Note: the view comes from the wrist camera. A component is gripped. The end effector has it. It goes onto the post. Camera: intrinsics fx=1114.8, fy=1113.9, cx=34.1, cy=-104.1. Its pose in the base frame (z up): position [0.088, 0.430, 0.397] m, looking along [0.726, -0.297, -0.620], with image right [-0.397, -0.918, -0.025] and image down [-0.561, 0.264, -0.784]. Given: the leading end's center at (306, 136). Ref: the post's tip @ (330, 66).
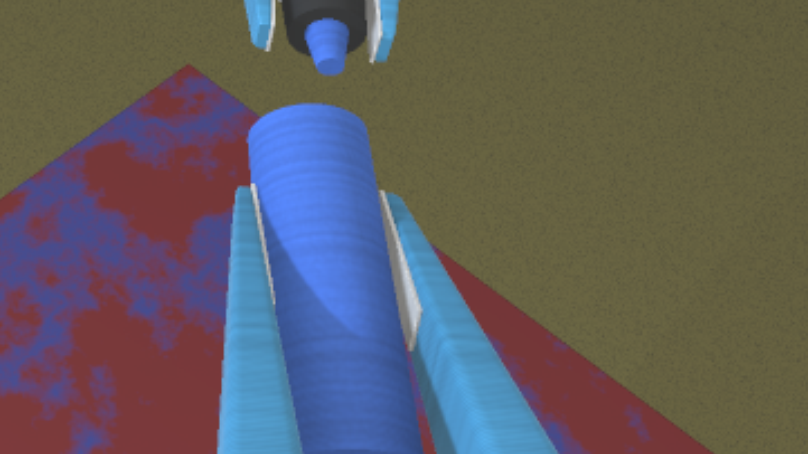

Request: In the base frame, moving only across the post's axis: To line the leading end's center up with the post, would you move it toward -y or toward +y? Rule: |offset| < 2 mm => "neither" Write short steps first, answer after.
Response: Move to the right ≈ 4.6 mm, along [-0.50, -0.85, 0.19]
Move further from the camera ≈ -1.6 mm, along [-0.03, -0.21, -0.98]
y: 4.6 × -0.85 + -1.6 × -0.21 = -3.6 mm
=> -y
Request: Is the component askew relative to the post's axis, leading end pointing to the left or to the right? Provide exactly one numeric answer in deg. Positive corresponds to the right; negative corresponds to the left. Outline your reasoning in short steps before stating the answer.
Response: Leading end at (306, 136)
30 mm back along its center line: (331, 329)
If it were straight, that would be at (323, 325)
The difference has a component of 7.9 px to the right
At about 7.75 px/mm, that's 7.9 / 7.75 = 1.0 mm
Its tail end leans asin(1.0 / 30) = 2° that way, so its leading end points to the left
=> -2
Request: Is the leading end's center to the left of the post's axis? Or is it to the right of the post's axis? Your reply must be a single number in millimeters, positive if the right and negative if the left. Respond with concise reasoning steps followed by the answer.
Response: Leading end at (306, 136), post at (330, 66)
Gap along the axis ≈ 11.7 mm
Pushed straight on, it lands at (301, 75)
Its miss has a component of 29.7 px to the left
Scale that way ≈ 6.48 px/mm
Offset = 29.7 / 6.48 = 4.6 mm
=> -4.6
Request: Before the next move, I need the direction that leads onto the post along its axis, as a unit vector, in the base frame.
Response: [0.87, -0.49, 0.08]
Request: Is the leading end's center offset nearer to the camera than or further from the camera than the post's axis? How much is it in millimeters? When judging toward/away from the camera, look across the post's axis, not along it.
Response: 1.6 mm further
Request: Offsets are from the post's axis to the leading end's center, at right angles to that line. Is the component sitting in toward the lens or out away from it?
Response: out
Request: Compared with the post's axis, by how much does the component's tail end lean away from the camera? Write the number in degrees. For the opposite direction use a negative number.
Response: 2
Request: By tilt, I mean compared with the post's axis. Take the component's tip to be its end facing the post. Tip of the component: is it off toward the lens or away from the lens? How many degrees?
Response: Toward the lens, 2°
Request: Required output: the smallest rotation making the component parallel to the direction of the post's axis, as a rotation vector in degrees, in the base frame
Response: [1, 2, -2]
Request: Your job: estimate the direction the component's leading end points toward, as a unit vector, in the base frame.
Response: [0.88, -0.45, 0.11]
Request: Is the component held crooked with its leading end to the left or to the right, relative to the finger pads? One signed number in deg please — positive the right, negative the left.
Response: 0
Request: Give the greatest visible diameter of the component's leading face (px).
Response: 119
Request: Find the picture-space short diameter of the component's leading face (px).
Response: 65
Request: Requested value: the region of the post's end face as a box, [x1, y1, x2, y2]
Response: [316, 58, 344, 75]
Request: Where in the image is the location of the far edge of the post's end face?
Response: (331, 75)
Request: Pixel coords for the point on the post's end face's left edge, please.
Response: (316, 67)
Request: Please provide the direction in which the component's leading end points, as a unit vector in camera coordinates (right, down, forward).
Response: [0.06, -0.70, 0.71]
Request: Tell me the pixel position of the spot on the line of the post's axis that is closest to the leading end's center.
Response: (337, 128)
